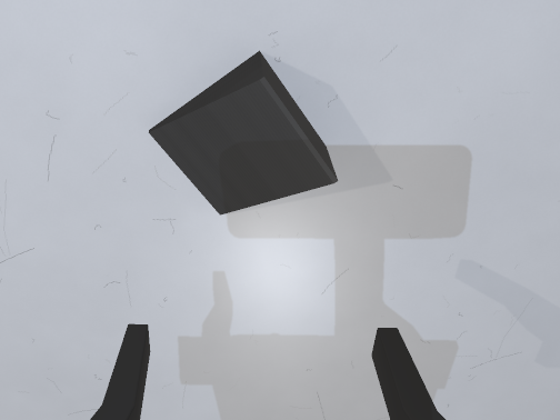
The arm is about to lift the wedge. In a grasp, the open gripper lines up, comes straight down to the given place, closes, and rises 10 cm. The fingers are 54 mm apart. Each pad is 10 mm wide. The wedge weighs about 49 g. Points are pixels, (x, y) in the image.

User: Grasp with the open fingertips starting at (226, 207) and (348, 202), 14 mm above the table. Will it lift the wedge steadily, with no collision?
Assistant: No
